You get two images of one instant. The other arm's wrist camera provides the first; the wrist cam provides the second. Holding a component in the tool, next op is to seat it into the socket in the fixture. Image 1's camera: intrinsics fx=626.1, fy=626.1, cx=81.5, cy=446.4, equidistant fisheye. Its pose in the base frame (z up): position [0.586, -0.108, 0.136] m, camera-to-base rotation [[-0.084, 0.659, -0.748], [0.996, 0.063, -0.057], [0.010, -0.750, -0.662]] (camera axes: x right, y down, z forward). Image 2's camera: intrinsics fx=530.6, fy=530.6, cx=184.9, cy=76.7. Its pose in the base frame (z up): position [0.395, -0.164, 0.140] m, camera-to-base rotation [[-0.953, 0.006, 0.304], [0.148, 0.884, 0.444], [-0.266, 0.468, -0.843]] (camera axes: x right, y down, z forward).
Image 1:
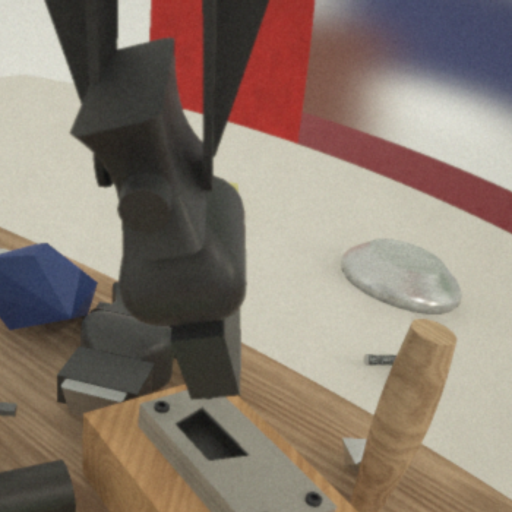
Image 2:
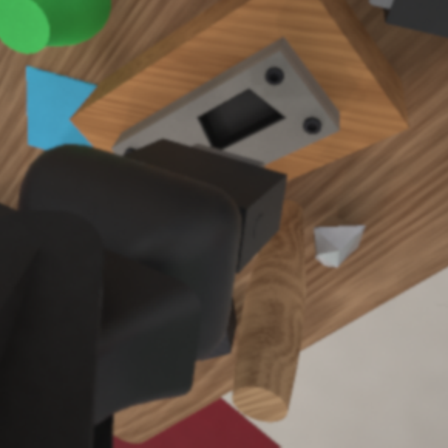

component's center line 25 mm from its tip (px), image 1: [204, 306]
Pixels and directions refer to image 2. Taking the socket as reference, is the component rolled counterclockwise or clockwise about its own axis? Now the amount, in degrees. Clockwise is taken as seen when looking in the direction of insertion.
38.3 degrees clockwise
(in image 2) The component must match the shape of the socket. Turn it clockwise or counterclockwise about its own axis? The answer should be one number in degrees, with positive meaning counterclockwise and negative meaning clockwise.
+38.3
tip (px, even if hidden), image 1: [221, 366]
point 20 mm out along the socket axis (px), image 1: [217, 386]
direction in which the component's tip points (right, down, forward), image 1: [0.35, 0.57, 0.75]
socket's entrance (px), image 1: [208, 435]
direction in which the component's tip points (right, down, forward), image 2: [0.50, -0.13, 0.86]
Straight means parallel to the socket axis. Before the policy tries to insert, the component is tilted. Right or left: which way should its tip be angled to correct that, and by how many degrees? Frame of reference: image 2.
Left, 18.8 degrees
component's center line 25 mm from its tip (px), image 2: [180, 207]
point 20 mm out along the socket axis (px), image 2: [222, 159]
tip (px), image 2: [228, 174]
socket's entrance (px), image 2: [235, 120]
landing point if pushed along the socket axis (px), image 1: [209, 430]
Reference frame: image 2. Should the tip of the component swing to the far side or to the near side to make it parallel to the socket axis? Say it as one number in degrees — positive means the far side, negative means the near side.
-14.8
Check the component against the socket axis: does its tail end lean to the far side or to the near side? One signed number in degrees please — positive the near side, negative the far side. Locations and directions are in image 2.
+14.8
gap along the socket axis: 25.5 mm
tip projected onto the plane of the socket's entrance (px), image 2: [245, 122]
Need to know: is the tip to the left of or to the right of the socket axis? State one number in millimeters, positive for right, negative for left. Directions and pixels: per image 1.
+0.1
